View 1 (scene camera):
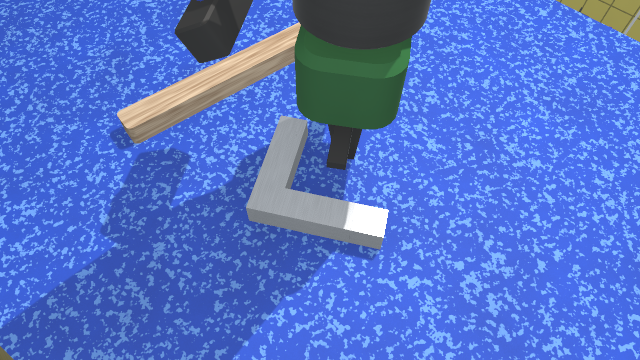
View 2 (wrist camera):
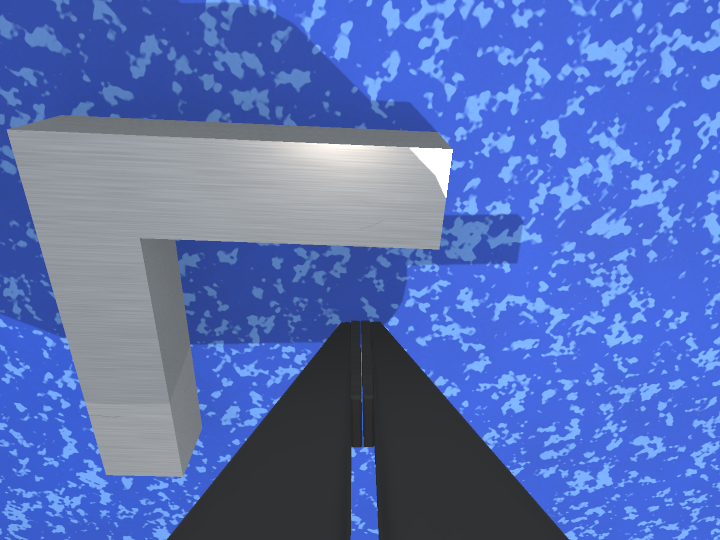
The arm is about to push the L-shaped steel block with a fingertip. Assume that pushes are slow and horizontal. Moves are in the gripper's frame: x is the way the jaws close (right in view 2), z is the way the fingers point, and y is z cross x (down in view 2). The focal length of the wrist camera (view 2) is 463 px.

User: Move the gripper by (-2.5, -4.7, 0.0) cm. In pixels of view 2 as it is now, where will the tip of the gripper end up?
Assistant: (242, 167)

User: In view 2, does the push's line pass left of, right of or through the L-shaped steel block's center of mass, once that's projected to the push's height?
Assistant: Right of it

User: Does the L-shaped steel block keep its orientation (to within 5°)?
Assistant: No
